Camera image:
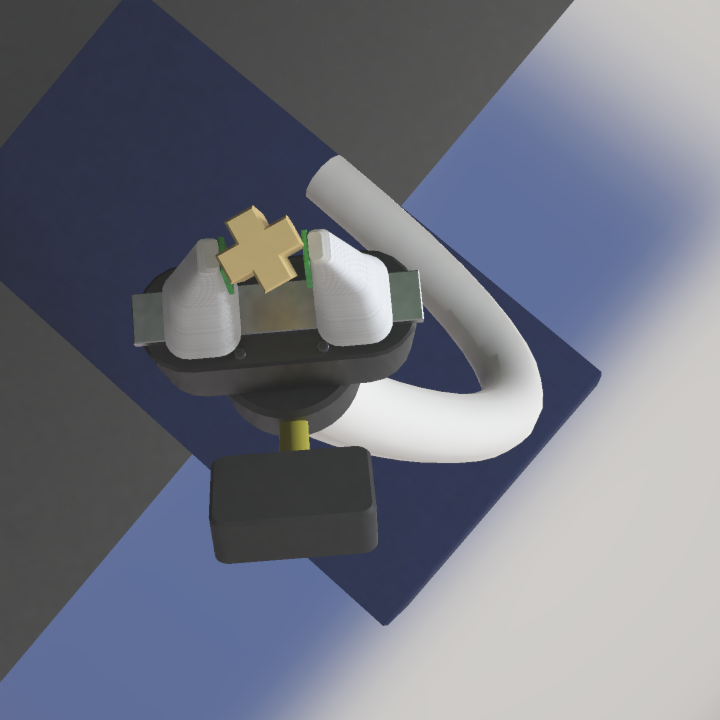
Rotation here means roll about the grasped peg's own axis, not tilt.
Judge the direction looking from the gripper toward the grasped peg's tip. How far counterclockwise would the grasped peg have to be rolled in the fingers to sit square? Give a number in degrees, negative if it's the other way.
24

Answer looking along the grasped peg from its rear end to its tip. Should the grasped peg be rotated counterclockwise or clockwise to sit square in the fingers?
Counterclockwise

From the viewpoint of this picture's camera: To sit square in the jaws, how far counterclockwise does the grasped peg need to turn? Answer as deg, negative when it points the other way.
-24
